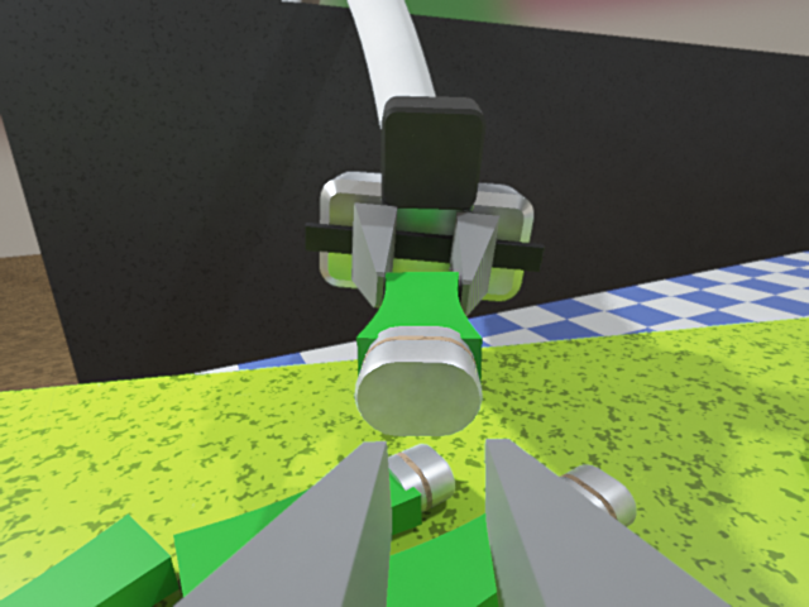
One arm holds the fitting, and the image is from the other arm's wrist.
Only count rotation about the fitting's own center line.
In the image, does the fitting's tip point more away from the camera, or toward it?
toward
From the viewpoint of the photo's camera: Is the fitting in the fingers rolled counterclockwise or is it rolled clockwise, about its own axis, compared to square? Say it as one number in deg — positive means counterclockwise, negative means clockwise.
+5.6
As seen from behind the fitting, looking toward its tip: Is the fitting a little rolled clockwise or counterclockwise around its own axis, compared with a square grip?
clockwise
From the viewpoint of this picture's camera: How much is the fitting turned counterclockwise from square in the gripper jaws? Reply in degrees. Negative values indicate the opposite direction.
+5.6
